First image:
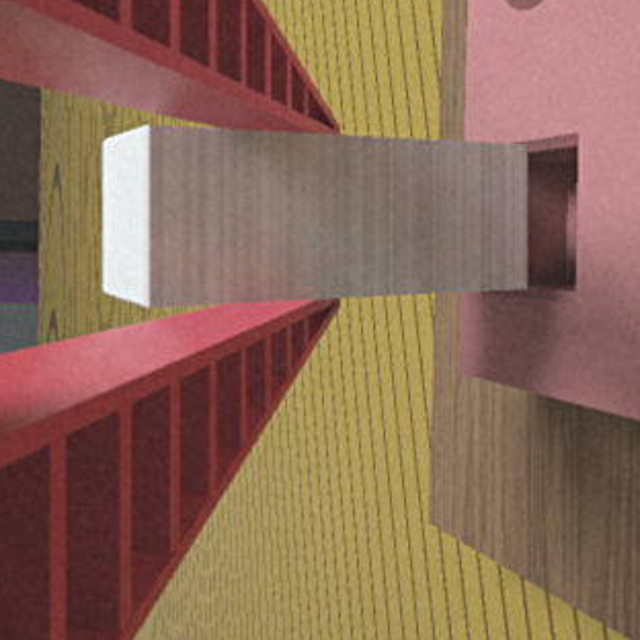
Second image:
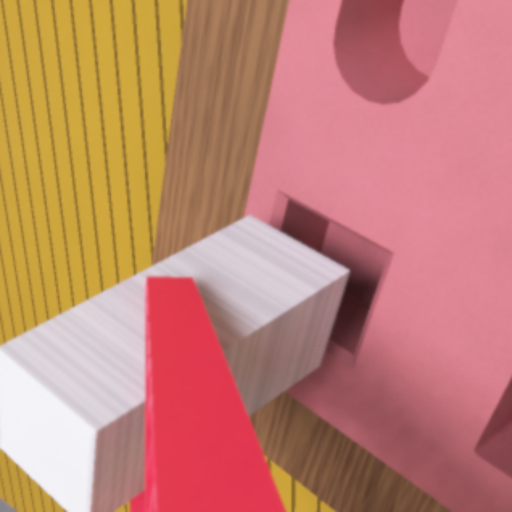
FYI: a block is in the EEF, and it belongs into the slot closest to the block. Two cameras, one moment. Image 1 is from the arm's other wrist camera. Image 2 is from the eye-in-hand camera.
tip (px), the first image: [485, 216]
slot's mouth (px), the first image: [525, 219]
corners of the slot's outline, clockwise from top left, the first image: [488, 156], [571, 144], [568, 291], [484, 284]
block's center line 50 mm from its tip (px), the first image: [245, 216]
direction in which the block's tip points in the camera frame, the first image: [0.87, 0.00, 0.49]
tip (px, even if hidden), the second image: [286, 290]
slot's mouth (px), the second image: [315, 280]
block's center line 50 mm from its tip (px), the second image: [123, 390]
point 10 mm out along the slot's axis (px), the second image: [286, 294]
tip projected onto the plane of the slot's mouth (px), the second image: [312, 277]
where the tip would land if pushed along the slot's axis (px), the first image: [522, 218]
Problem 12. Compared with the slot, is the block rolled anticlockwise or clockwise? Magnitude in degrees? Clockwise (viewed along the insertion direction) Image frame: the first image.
clockwise, 1 deg
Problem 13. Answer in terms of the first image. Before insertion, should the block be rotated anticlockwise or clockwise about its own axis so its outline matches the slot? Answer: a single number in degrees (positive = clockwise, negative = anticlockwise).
-1
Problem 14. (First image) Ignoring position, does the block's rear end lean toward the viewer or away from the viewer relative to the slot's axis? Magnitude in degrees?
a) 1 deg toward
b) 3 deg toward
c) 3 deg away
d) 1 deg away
b
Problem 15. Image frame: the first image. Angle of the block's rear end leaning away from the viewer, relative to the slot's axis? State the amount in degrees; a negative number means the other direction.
-3
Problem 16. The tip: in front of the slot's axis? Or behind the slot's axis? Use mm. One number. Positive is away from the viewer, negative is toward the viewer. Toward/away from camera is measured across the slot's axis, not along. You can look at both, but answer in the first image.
0.9
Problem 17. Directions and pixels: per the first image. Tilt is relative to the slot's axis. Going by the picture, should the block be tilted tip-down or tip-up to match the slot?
tip-down
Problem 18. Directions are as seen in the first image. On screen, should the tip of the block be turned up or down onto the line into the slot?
down
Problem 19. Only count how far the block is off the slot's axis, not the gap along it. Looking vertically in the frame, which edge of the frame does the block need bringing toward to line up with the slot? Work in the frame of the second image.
The bottom edge
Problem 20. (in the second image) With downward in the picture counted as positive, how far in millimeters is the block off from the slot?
-0.8 mm
